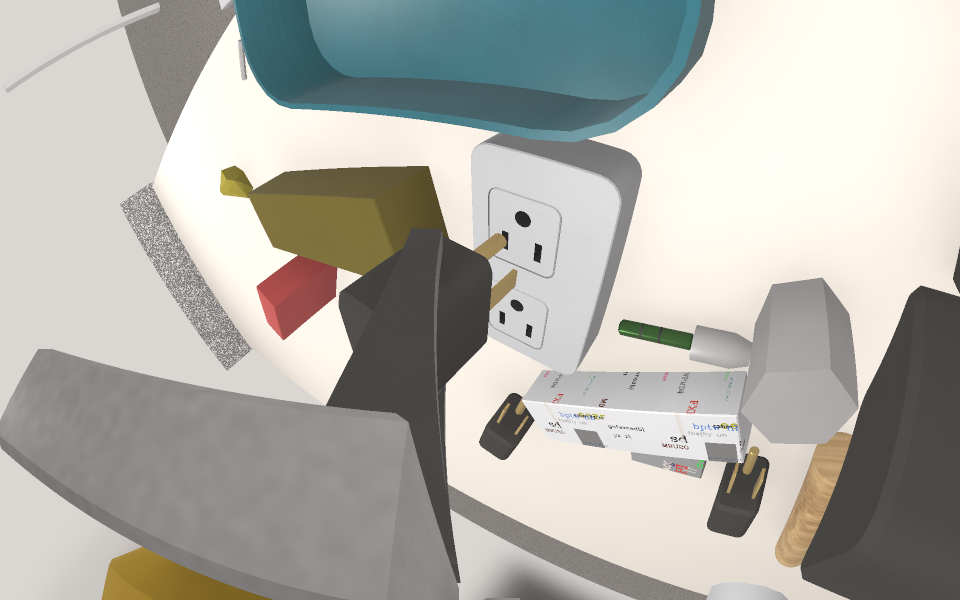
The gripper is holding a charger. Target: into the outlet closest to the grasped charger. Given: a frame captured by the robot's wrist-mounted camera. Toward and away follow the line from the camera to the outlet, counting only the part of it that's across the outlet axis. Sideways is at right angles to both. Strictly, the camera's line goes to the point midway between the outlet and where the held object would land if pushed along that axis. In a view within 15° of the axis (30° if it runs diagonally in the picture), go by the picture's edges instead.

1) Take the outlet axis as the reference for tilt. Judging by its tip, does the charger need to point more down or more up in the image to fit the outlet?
up

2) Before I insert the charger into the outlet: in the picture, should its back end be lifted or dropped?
Dropped
